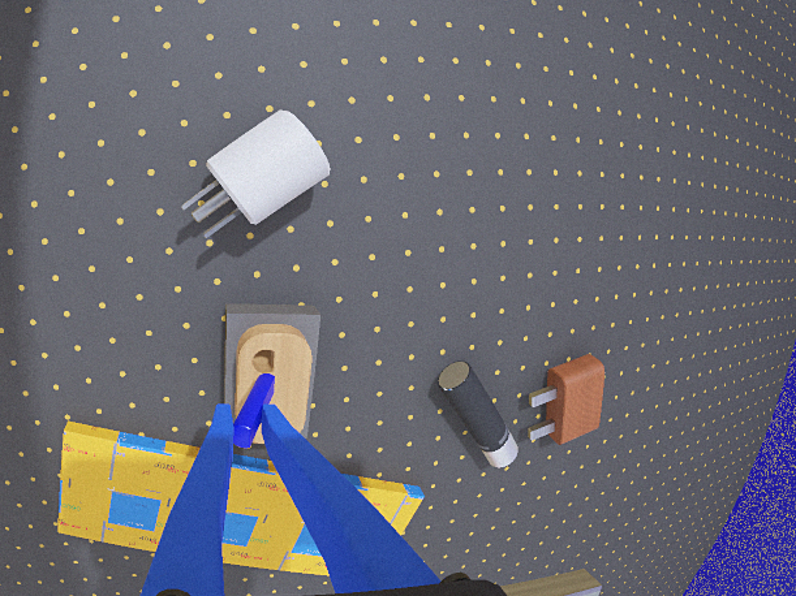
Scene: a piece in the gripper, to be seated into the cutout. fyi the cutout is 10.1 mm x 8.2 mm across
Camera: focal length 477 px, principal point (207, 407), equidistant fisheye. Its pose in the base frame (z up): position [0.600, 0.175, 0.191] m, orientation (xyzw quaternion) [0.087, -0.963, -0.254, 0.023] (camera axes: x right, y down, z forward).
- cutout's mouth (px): (265, 362)
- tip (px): (268, 383)
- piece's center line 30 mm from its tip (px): (246, 428)
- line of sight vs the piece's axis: 33°
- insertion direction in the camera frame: [0.00, -0.49, 0.87]
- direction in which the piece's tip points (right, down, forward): [0.34, -0.53, 0.78]
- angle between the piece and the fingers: 26°
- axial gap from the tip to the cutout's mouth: 8.5 mm
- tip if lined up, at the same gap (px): (268, 371)
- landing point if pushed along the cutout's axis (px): (265, 373)
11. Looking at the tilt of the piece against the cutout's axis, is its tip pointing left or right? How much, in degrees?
right, 20°
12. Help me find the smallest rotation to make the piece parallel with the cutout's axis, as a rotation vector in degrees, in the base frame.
[8, -18, 0]
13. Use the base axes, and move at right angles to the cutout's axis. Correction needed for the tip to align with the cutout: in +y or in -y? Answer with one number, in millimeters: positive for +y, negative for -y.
-4.7
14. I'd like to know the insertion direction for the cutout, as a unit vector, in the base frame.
[0.00, 0.00, -1.00]
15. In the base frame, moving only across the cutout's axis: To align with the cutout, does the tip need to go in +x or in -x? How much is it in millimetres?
+x, 1.0 mm
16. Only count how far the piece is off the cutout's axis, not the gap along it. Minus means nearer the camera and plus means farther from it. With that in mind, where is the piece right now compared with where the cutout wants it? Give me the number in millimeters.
+4.7 mm
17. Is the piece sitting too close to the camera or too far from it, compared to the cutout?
Too far
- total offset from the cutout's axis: 4.8 mm
